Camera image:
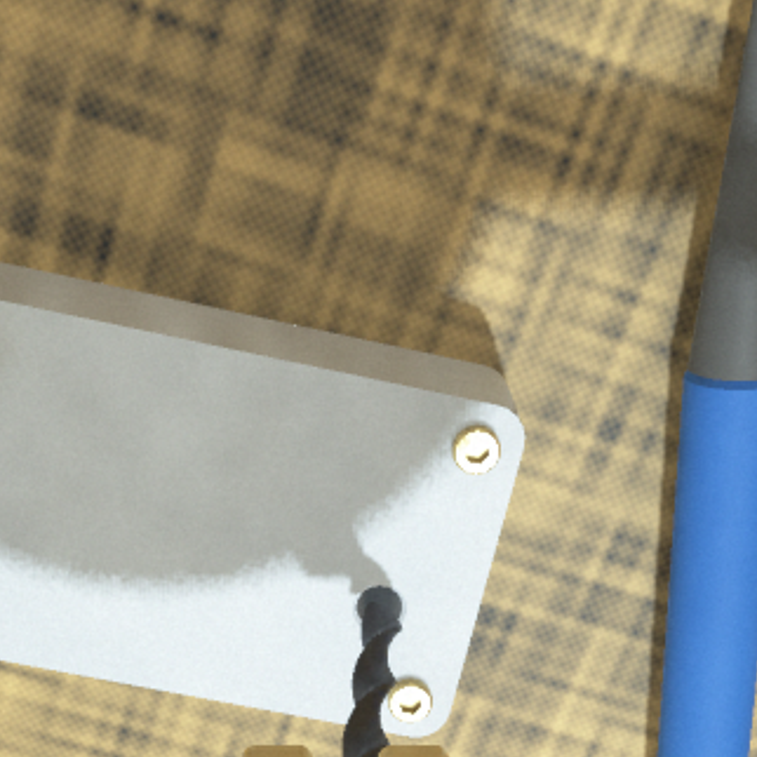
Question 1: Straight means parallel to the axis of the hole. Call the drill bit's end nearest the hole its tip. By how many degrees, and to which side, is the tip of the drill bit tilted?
5° to the right

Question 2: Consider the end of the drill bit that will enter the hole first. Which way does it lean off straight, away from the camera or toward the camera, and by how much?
Toward the camera, 4°
